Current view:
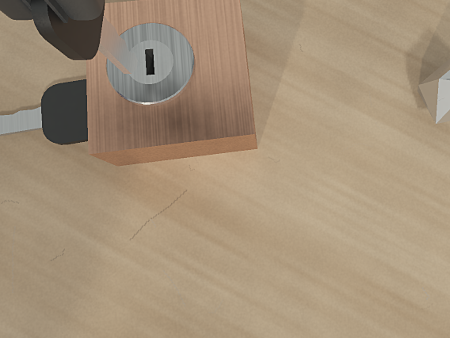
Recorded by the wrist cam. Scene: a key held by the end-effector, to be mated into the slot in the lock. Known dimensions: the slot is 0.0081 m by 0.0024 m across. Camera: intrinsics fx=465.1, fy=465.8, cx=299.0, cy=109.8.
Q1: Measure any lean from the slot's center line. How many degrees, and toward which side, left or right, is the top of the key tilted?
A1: 5 degrees, left
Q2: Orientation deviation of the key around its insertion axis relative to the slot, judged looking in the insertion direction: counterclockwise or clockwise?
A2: clockwise
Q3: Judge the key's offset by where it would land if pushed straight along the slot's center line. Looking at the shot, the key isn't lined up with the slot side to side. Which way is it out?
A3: Left
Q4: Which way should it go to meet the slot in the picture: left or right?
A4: Right
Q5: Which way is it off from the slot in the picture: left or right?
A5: Left
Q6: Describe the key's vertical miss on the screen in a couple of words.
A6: Too far down
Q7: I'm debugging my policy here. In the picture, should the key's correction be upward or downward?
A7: Upward
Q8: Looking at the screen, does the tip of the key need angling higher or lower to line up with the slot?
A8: Higher
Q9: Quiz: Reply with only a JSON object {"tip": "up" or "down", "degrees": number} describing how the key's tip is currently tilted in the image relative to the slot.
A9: {"tip": "down", "degrees": 2}
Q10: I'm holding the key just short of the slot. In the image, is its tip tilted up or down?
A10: Down
